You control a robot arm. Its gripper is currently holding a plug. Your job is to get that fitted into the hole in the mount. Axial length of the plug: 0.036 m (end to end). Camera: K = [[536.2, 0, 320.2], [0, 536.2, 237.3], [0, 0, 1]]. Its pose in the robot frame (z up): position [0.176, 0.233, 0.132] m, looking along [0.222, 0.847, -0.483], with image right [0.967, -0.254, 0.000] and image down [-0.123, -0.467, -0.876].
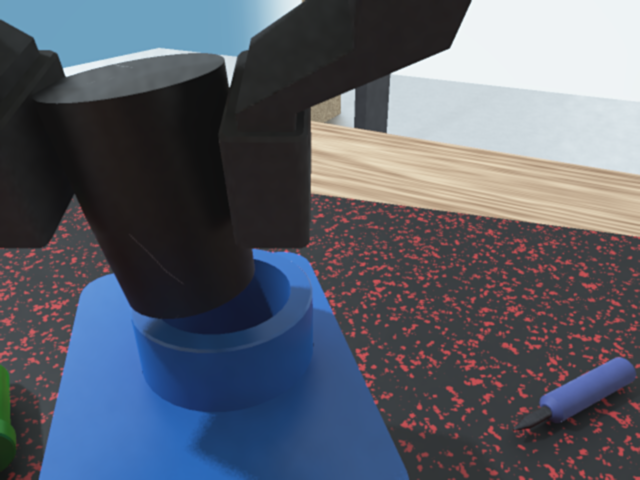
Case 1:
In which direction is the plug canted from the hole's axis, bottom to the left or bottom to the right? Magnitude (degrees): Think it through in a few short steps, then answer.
Bottom at (192, 279)
30 mm back along its center line: (142, 112)
If it were straight, that would be at (168, 110)
The difference has a component of 26.2 px to the left
At about 6.96 px/mm, that's 26.2 / 6.96 = 3.8 mm
Its upper end leans asin(3.8 / 30) = 7° that way, so its bottom points to the right
Answer: 7° right
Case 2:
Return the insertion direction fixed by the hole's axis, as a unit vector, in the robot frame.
[0.00, 0.00, -1.00]
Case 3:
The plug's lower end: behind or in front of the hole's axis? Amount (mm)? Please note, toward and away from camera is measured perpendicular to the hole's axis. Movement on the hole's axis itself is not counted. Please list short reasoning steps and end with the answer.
Bottom at (192, 279), hole at (223, 291)
Gap along the axis ≈ 6.9 mm
Pushed straight in, it lands at (196, 310)
Its miss has a component of 15.5 px toward the viewer
Scale that way ≈ 3.05 px/mm
Offset = 15.5 / 3.05 = 5.1 mm
Answer: 5.1 mm in front
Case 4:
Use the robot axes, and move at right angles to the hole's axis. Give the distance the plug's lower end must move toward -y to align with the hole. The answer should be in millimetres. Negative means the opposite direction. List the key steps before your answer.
Move to the right ≈ 5.3 mm, along [1.00, -0.01, 0.00]
Move away from the viewer ≈ 5.1 mm, along [0.01, 1.00, 0.00]
y: 5.3 × -0.01 + 5.1 × 1.0 = 5.0 mm
Answer: -5.0
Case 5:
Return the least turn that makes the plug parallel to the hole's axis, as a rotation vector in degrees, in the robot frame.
[1, 7, 0]
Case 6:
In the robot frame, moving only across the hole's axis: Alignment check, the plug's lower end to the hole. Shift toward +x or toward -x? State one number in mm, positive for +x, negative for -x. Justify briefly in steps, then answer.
Move to the right ≈ 5.3 mm, along [1.00, -0.01, 0.00]
Move away from the viewer ≈ 5.1 mm, along [0.01, 1.00, 0.00]
x: 5.3 × 1.0 + 5.1 × 0.01 = 5.4 mm
Answer: 5.4
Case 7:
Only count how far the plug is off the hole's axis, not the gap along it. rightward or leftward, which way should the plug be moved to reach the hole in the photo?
rightward
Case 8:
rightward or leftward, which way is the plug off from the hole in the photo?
leftward
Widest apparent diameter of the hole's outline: 138 px
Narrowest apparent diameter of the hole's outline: 76 px
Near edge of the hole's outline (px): (229, 333)
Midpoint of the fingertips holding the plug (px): (158, 197)
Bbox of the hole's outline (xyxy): [153, 257, 290, 334]
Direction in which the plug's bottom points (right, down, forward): [0.13, 0.86, 0.49]
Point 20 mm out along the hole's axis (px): (213, 196)
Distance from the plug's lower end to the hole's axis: 7.3 mm
